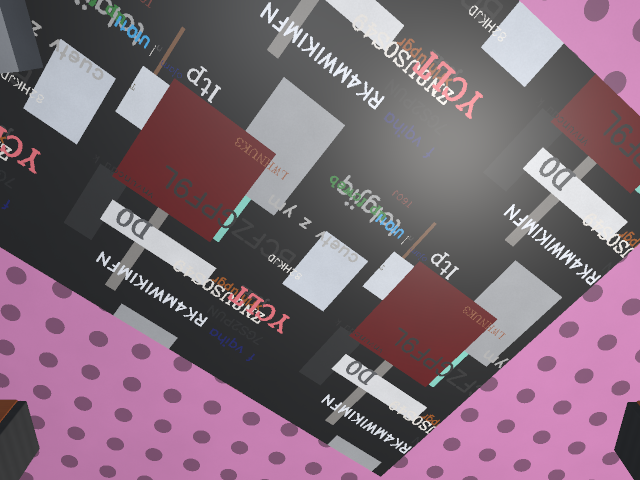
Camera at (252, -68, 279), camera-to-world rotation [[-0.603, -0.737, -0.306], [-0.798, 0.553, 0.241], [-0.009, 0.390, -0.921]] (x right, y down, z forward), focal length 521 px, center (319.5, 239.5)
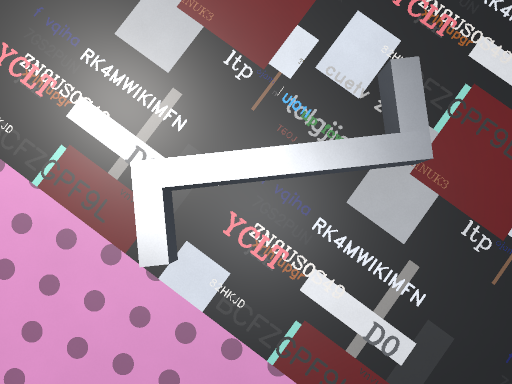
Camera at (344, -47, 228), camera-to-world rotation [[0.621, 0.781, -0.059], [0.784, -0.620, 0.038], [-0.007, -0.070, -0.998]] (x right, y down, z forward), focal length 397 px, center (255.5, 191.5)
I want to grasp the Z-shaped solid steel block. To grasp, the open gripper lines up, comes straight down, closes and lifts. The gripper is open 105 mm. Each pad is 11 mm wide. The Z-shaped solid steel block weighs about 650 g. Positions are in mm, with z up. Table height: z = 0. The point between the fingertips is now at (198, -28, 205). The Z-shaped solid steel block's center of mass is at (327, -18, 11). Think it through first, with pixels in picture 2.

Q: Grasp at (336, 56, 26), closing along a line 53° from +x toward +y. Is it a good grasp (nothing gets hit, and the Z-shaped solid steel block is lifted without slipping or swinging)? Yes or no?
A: Open fingertips: (303, 87) and (506, 81)
Their height above the table: 26 mm
Way in: clear.
Between the pads: nothing. They close 3 mm short of it.
Answer: No
